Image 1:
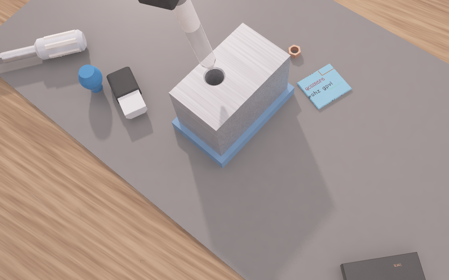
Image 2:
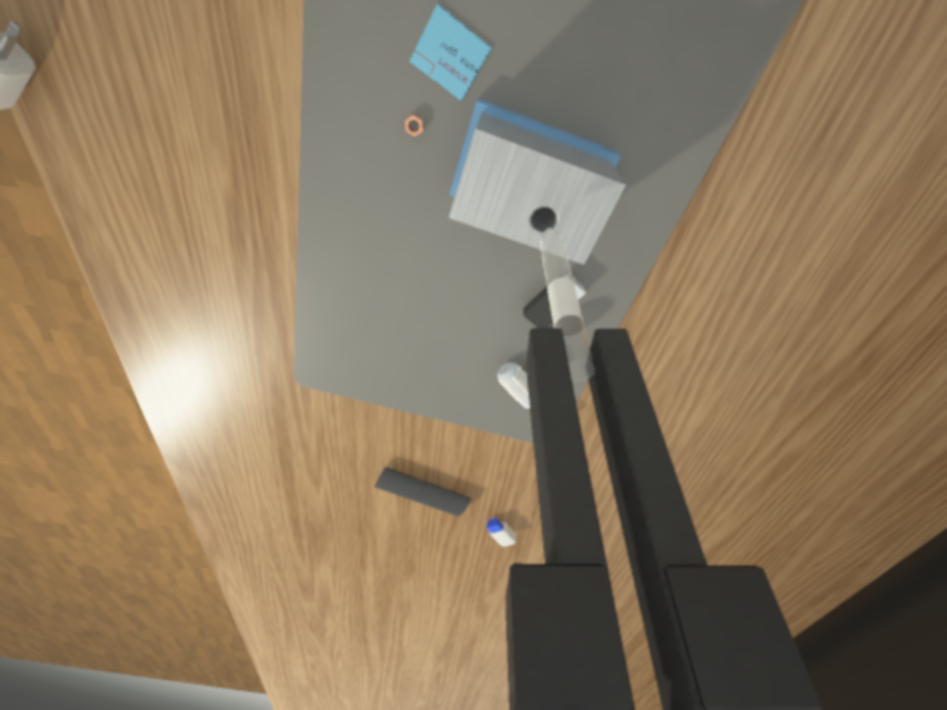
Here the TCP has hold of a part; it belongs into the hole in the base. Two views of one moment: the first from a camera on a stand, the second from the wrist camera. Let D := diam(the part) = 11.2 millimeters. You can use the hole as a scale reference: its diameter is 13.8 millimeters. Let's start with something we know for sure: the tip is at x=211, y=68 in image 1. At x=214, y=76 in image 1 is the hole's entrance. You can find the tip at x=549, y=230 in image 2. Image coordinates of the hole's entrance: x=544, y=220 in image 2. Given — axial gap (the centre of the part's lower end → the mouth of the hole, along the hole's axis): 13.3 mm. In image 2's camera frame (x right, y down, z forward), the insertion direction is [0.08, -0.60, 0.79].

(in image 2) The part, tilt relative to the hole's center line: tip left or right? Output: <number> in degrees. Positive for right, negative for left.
-2.0

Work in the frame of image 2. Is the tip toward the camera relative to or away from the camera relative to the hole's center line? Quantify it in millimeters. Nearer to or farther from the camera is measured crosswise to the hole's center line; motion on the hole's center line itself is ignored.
Away, 0.5 mm

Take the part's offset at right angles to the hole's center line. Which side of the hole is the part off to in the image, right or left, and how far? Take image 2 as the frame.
Right, 1.8 mm

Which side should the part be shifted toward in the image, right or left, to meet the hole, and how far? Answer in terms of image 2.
Left, 1.8 mm

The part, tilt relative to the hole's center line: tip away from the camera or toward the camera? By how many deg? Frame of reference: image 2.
Toward, 8.8 deg

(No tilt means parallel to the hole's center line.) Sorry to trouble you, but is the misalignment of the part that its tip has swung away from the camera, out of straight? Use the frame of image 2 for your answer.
No
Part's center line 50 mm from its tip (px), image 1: x=190, y=23
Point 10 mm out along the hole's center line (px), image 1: x=213, y=68
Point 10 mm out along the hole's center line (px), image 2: x=544, y=227
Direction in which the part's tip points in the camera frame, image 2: [0.01, -0.71, 0.70]
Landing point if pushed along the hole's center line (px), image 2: x=547, y=220
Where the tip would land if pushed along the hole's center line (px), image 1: x=213, y=78
